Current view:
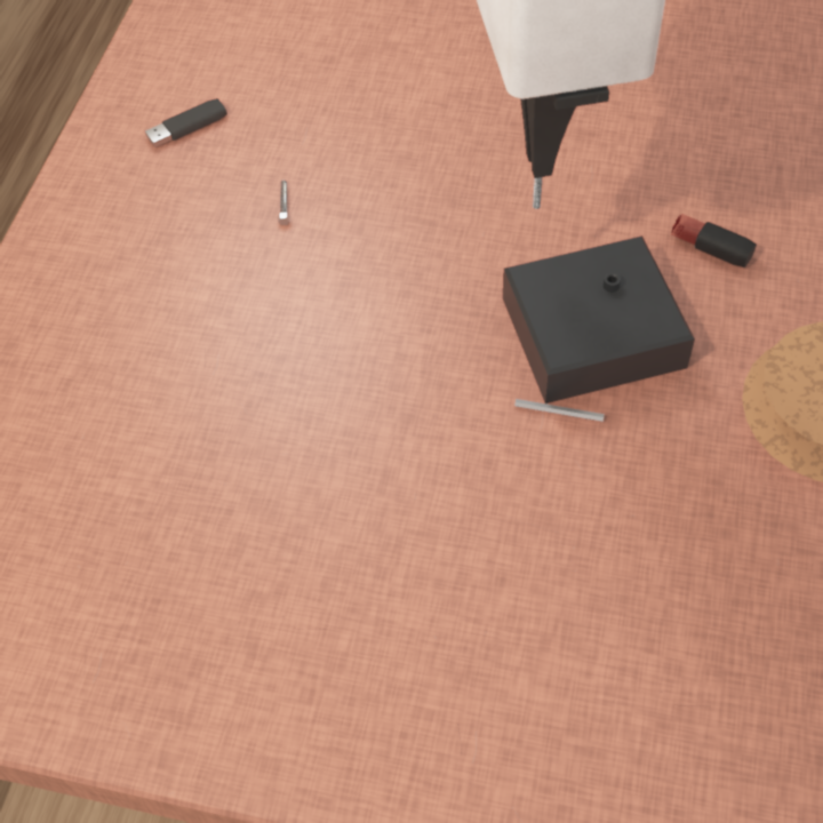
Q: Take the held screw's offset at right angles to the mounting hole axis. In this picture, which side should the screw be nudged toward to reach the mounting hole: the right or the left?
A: It should be nudged toward the right.
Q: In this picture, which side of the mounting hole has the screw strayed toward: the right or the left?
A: It has strayed toward the left.
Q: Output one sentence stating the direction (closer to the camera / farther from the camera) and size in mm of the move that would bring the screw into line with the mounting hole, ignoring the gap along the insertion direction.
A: Move it 14 mm closer to the camera.
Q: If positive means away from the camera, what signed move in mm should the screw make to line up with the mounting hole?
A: -14 mm
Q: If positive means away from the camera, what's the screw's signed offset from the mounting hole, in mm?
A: +14 mm
